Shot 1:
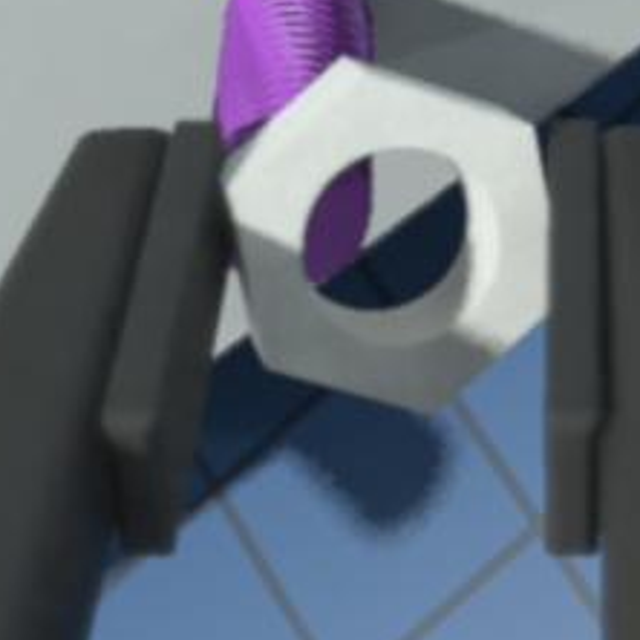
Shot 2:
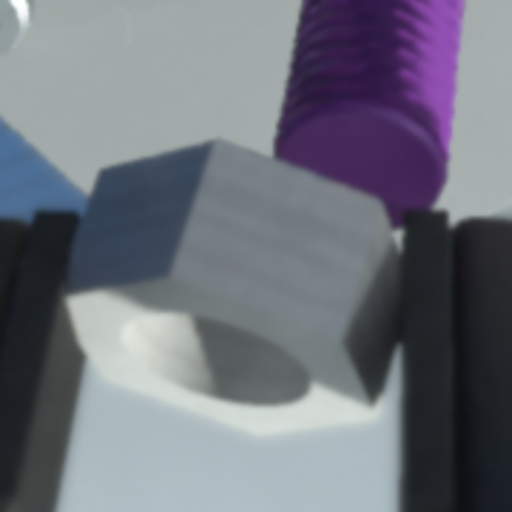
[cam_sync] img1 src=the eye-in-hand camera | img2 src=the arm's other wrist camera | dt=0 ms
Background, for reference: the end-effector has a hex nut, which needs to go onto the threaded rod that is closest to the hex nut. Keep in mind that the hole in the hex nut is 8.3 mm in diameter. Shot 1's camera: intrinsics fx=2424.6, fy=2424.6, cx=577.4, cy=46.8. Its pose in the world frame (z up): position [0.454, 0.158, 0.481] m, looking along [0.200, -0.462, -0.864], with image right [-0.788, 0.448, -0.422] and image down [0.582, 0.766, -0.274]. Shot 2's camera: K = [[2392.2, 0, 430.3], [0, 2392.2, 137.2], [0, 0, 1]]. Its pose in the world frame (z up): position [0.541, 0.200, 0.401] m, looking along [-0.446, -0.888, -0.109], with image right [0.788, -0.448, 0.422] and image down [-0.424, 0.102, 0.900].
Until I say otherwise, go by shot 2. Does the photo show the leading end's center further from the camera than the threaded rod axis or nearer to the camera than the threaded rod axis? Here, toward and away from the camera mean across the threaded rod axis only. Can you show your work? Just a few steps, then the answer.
Shot 2: leading end at [260, 223], threaded rod at [358, 175]
Shot 1: leading end at [375, 219], threaded rod at [285, 215]
Let g be the gap along the axis, d the offset away from shot 2's camera, and s the offset to the right in shot 2
s ≈ -3.9 mm
In shot 2 it looks 2.7 mm out along the axis: 0.67 g + 0.74 d + 0.02 s = 2.7
In shot 1 it looks -0.1 mm out along the axis: 0.48 g - 0.88 d - 0.04 s = -0.1
Solving: g = 2.4 mm, d = 1.6 mm
=> further

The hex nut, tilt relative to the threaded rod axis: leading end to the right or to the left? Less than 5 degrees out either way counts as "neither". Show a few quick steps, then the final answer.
Leading end at [260, 223]
10 mm back along its center line: [195, 429]
If it were straight, that would be at [228, 391]
The difference has a component of 28.2 px to the left
At about 24.37 px/mm, that's 28.2 / 24.37 = 1.2 mm
Its tail end leans asin(1.2 / 10) = 7° that way, so its leading end points to the right
=> right

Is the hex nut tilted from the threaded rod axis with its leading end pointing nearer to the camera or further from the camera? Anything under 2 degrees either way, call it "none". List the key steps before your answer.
Leading end at [260, 223]
10 mm back along its center line: [195, 429]
If it were straight, that would be at [228, 391]
The difference has a component of 54.9 px further from the camera
At about 16.32 px/mm, that's 54.9 / 16.32 = 3.4 mm
Its tail end leans asin(3.4 / 10) = 20° that way, so its leading end points nearer to the camera
=> nearer
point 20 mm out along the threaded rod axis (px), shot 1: [268, 469]
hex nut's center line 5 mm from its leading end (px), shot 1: [393, 238]
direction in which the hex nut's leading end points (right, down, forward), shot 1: [-0.24, -0.10, 0.97]
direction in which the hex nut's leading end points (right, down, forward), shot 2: [0.24, -0.84, 0.49]
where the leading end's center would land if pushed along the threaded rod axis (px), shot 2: [267, 186]
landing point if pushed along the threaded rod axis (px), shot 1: [375, 193]
